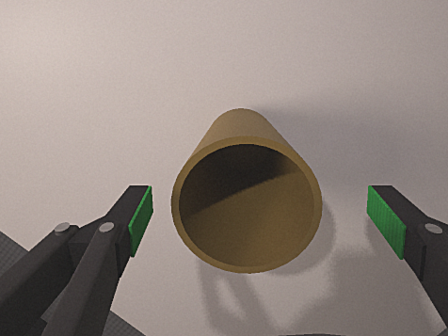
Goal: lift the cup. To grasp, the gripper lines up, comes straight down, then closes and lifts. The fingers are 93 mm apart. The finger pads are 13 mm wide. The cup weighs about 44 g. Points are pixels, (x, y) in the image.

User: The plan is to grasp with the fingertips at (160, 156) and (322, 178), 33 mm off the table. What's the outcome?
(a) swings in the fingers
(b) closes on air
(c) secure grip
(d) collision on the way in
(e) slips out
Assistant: c
